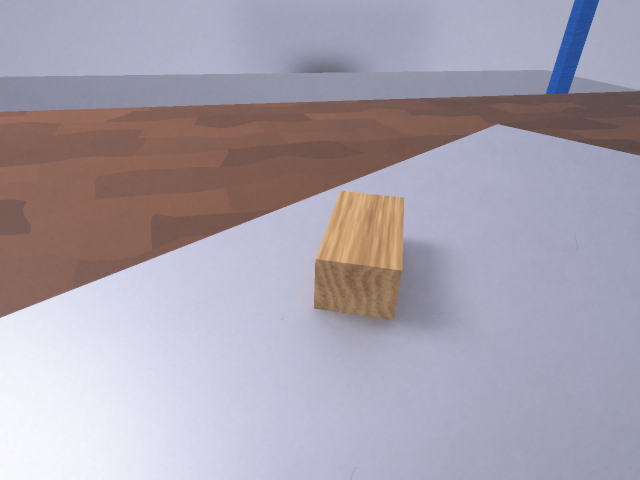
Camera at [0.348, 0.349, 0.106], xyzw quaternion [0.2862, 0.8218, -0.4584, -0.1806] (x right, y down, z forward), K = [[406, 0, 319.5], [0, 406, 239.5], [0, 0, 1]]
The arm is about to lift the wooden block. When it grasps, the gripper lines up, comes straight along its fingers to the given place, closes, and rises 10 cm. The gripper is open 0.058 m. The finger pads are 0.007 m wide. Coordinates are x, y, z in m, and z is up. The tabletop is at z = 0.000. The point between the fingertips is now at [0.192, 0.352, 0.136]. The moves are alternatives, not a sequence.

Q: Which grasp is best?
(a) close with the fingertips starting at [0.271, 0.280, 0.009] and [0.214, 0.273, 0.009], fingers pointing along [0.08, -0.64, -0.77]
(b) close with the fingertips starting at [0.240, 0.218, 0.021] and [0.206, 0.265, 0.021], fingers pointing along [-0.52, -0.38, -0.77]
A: (b)

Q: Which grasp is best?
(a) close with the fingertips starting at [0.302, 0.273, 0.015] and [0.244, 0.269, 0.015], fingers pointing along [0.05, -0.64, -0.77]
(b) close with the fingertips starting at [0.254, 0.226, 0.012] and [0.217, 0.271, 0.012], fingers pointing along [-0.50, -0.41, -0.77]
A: (b)

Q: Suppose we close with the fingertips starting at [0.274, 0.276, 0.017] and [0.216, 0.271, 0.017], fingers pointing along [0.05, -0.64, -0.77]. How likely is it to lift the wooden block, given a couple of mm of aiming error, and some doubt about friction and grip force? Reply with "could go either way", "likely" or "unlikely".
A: unlikely

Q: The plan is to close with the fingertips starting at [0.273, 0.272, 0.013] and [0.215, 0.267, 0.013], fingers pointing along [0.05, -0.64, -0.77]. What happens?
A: It slips out as the fingers close.

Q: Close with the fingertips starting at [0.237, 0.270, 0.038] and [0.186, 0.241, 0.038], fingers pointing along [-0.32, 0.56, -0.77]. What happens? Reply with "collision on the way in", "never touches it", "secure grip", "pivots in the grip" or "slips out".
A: never touches it

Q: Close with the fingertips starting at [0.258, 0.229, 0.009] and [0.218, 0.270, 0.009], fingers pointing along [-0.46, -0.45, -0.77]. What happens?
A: It's held firmly, and lifts cleanly.

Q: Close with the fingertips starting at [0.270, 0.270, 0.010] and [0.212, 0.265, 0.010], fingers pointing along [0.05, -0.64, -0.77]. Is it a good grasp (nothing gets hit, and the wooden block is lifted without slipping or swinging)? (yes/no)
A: no

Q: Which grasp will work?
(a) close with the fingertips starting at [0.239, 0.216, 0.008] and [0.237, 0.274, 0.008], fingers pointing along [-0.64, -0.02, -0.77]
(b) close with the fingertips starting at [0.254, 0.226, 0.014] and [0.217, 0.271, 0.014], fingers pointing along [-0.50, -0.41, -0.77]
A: (b)
